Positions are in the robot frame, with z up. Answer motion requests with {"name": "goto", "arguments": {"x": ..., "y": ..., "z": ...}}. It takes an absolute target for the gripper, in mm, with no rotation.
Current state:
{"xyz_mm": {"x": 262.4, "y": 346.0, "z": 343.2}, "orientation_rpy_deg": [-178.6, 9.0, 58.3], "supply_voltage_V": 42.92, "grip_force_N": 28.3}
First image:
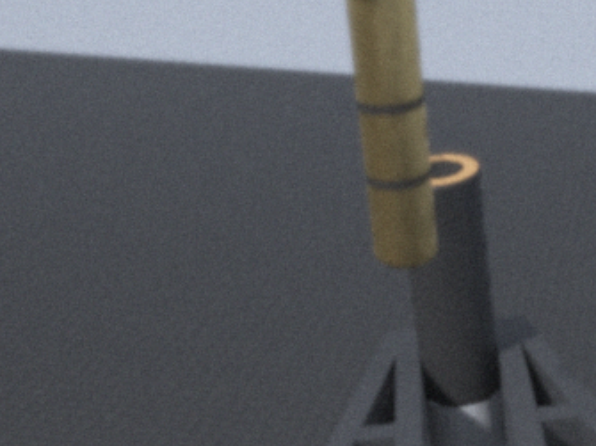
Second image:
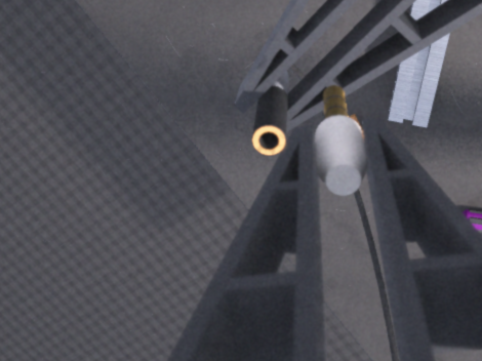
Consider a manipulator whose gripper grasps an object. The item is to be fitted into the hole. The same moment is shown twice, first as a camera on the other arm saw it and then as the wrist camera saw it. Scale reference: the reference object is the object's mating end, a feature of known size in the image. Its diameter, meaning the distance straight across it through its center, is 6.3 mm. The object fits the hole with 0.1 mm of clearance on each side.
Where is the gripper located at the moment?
{"x": 262.4, "y": 346.0, "z": 343.2}
